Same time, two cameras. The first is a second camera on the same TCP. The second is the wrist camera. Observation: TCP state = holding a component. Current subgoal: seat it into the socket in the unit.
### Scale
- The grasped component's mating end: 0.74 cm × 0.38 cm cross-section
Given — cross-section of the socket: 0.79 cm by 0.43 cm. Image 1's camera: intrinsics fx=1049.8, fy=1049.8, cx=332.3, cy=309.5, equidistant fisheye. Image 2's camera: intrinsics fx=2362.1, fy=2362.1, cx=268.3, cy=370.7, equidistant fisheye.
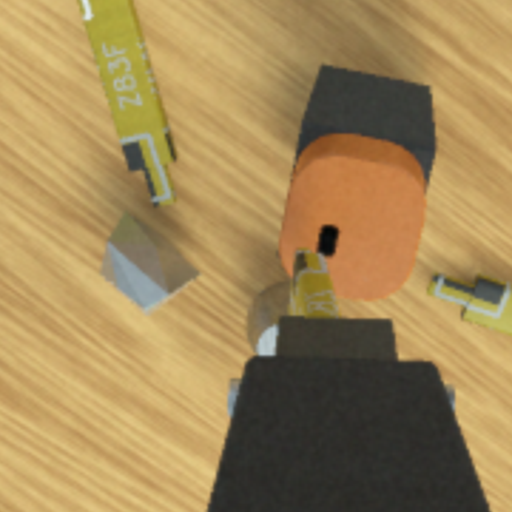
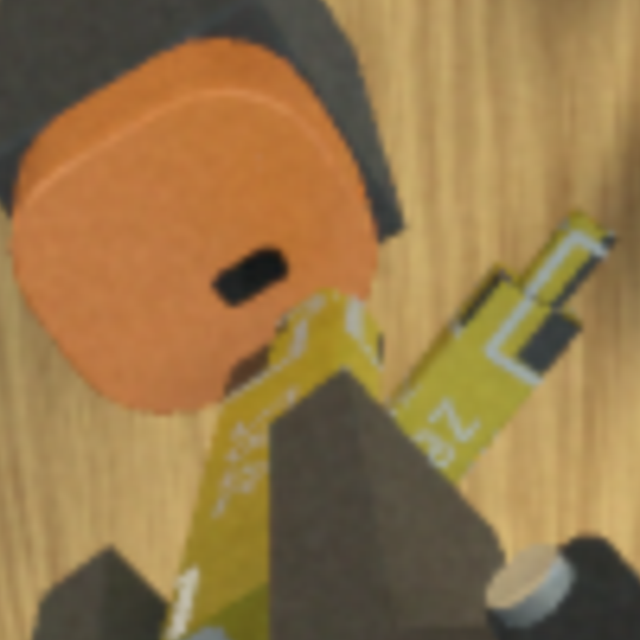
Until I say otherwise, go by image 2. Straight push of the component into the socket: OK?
No. Swing the component's back end 6° right and 8° away from the camera, pivoting on its leading end. Roll it 4° clockwise, as seen from its back end. Move the component 5.4 mm left and 2.7 mm towards the camera. Then slide it straight in.
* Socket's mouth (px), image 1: (327, 241)
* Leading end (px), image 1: (302, 262)
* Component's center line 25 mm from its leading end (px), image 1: (312, 310)
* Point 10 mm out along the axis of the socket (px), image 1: (324, 258)
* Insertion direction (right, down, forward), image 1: [0.06, -0.44, 0.90]
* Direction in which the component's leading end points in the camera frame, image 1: [-0.11, -0.42, 0.90]
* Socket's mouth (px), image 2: (251, 276)
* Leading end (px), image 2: (312, 315)
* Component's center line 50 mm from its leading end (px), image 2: (278, 517)
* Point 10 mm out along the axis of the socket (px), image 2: (256, 318)
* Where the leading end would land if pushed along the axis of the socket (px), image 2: (308, 292)
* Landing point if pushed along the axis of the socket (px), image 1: (304, 252)
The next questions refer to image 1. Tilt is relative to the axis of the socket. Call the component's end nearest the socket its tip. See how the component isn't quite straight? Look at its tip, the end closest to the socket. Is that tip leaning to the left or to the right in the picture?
Left
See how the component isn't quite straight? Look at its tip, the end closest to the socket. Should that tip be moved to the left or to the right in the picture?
Right
